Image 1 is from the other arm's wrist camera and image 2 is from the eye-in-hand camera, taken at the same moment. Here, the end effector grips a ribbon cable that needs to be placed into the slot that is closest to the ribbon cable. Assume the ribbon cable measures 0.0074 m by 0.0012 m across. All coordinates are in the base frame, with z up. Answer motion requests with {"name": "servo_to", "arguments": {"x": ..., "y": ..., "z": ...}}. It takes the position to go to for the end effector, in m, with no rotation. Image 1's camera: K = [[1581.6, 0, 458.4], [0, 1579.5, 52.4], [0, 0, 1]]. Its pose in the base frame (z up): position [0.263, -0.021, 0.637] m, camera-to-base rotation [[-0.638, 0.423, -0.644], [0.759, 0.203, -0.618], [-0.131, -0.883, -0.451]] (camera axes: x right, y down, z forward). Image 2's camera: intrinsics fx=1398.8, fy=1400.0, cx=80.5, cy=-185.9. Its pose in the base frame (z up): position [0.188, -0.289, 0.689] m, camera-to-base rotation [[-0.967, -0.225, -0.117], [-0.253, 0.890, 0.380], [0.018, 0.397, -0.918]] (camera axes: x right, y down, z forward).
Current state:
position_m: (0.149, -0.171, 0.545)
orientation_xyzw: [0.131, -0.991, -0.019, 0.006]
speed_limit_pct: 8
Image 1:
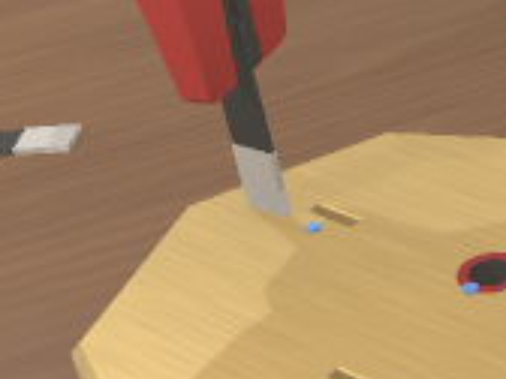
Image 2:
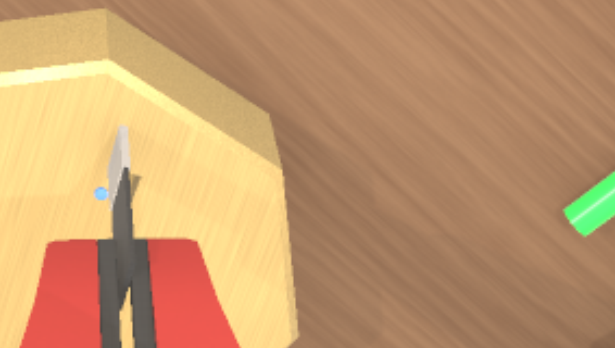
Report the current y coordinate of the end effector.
-0.171 m
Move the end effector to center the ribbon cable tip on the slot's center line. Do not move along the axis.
{"name": "servo_to", "arguments": {"x": 0.145, "y": -0.162, "z": 0.545}}
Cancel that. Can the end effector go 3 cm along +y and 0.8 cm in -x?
{"name": "servo_to", "arguments": {"x": 0.141, "y": -0.141, "z": 0.545}}
